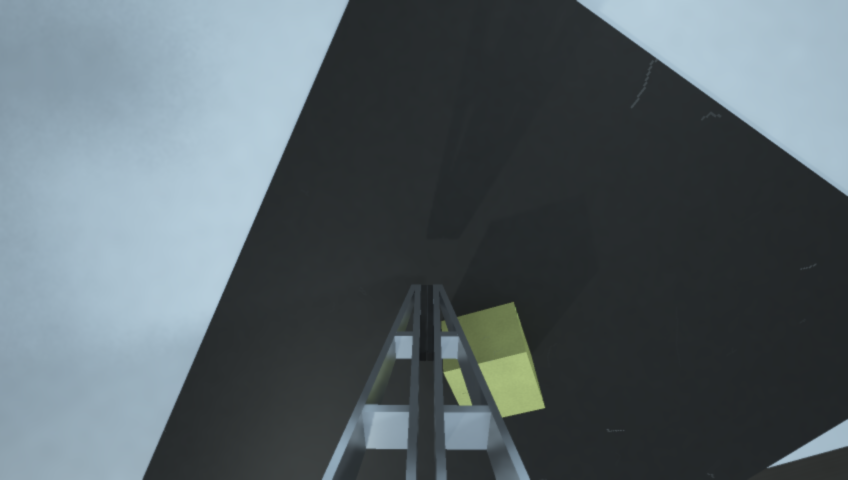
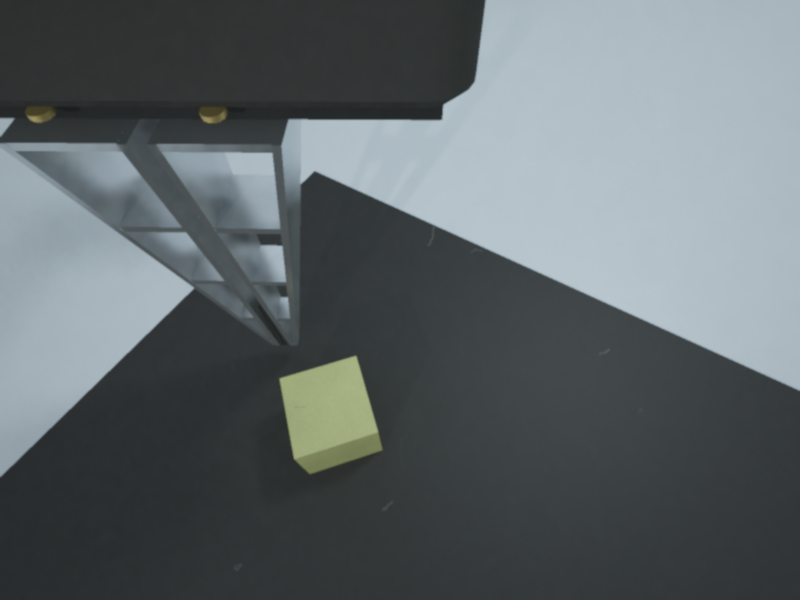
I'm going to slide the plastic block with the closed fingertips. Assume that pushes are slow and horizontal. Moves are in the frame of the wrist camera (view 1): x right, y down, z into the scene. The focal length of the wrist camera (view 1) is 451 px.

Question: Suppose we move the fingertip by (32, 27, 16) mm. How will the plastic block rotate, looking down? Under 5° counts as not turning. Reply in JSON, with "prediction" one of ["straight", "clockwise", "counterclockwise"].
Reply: {"prediction": "clockwise"}
